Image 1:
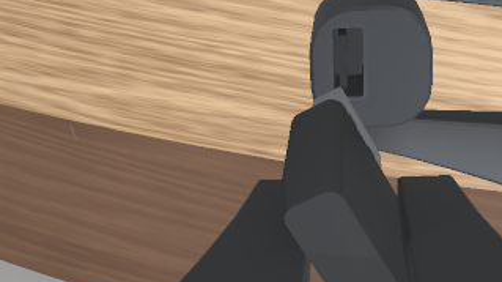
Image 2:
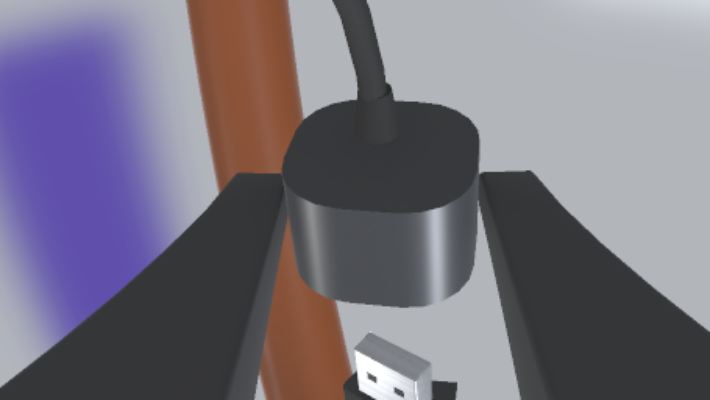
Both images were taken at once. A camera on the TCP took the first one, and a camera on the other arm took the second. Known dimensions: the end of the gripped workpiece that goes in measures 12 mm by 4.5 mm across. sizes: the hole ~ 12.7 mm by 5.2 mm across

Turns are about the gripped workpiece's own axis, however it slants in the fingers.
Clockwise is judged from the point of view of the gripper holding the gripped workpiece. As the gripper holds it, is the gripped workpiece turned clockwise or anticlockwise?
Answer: Anticlockwise
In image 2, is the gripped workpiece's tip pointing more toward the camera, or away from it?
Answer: Toward
